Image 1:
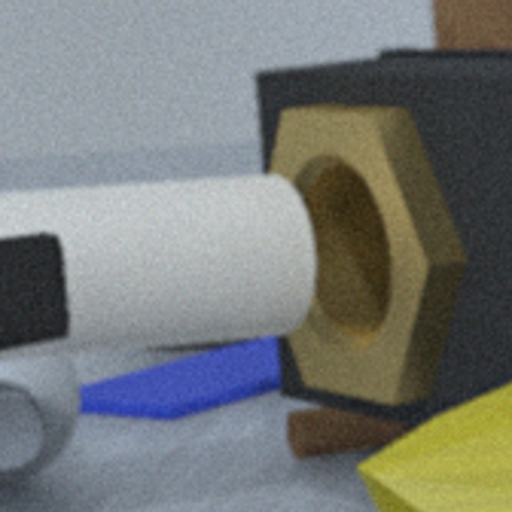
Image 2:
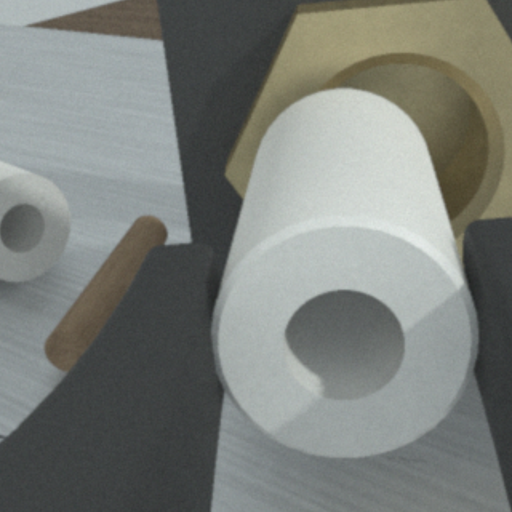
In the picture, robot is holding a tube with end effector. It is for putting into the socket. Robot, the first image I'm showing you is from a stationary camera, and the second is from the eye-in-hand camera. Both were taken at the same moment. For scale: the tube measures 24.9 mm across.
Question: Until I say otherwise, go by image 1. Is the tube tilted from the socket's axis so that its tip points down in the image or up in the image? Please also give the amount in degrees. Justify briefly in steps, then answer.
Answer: Tip at [275, 254]
30 mm back along its center line: [100, 269]
If it were straight, that would be at [103, 281]
The difference has a component of 12.3 px up in the image
At about 6.65 px/mm, that's 12.3 / 6.65 = 1.8 mm
Its rear end leans asin(1.8 / 30) = 3° that way, so its tip points down in the image
Answer: down, 3 deg

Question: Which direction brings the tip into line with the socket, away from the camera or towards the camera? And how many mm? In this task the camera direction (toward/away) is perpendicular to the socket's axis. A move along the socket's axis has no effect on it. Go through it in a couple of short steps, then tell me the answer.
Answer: Image 1: tip at [275, 254], socket at [336, 253]
Image 2: tip at [342, 177], socket at [397, 160]
Let g be the gap along the axis, d the offset away from image 1's camera, and s the offset downward in image 1
s ≈ -1.4 mm
In image 1 it looks 9.4 mm out along the axis: 0.86 g + 0.51 d = 9.4
In image 2 it looks -8.0 mm across the axis (right is positive): -1.0 d - 0.04 s = -8.0
Solving: g = 6.2 mm, d = 8.1 mm
Answer: towards, 8.1 mm
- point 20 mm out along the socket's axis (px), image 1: [223, 271]
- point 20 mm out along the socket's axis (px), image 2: [409, 209]
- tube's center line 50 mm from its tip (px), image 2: [343, 318]
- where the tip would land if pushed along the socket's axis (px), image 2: [340, 163]
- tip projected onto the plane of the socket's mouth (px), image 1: [309, 249]
